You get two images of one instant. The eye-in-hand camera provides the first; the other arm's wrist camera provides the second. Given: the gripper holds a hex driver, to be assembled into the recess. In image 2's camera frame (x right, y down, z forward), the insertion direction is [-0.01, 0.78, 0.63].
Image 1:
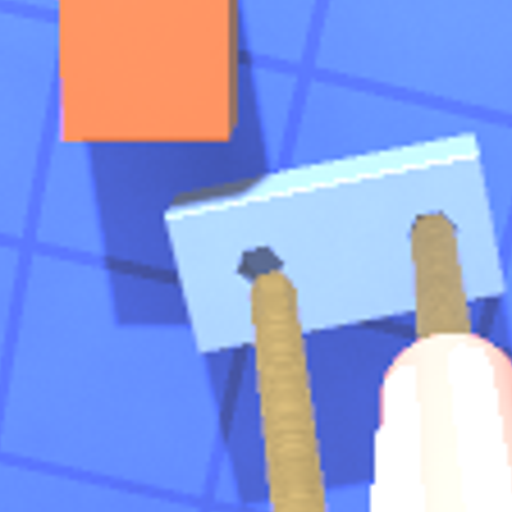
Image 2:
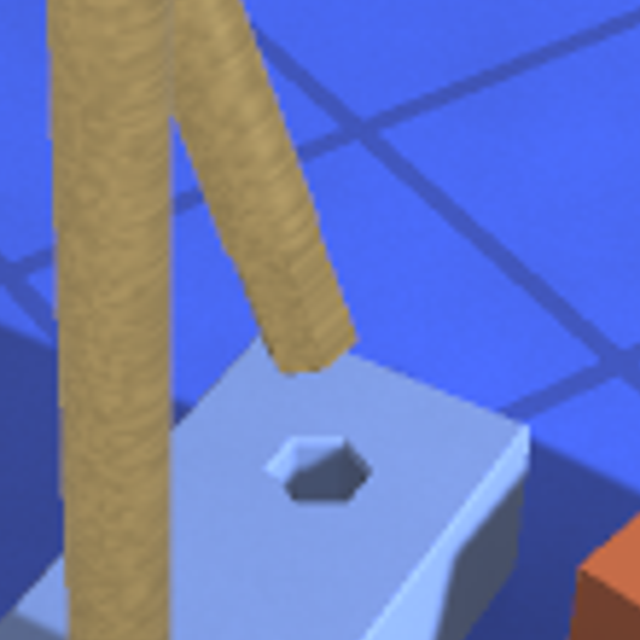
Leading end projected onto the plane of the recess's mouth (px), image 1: (277, 261)
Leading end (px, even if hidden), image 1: (272, 287)
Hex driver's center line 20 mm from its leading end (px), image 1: (282, 373)
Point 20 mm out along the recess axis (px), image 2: (328, 261)
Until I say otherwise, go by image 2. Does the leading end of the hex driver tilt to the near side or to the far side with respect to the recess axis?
Near side
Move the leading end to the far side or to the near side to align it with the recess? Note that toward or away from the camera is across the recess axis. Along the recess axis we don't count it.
Far side
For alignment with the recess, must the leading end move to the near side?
No
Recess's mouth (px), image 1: (260, 269)
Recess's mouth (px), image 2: (319, 469)
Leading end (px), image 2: (313, 350)
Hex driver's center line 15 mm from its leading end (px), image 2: (248, 171)
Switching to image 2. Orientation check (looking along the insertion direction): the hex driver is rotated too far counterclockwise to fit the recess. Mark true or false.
False
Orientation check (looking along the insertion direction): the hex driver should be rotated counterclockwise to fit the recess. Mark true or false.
True
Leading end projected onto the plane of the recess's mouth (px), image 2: (307, 496)
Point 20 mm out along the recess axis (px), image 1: (251, 307)
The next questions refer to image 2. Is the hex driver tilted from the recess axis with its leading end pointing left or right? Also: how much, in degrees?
Right, 19°
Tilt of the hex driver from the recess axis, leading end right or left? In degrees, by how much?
Right, 19°
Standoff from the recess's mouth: 14.3 mm
